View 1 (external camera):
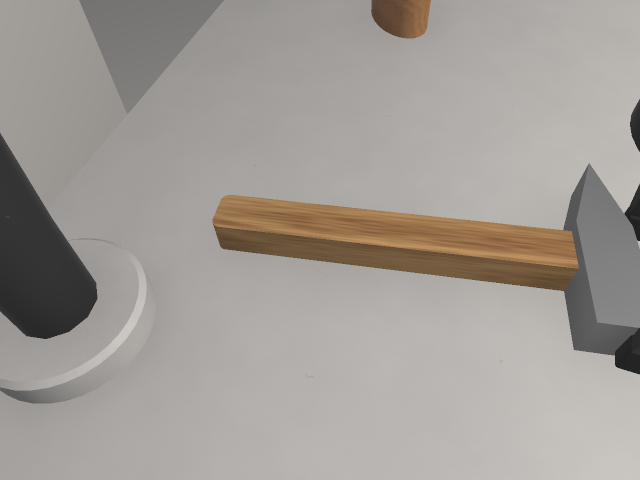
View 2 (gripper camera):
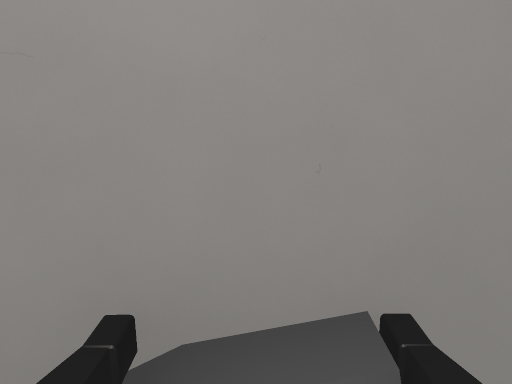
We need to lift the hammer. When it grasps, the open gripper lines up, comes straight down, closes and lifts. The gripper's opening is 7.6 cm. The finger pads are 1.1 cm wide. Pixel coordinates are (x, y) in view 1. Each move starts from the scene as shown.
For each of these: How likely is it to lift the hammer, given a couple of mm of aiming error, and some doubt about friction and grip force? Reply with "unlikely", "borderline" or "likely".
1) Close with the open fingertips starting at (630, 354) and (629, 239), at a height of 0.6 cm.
unlikely
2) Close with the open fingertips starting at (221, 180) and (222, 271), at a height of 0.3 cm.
unlikely
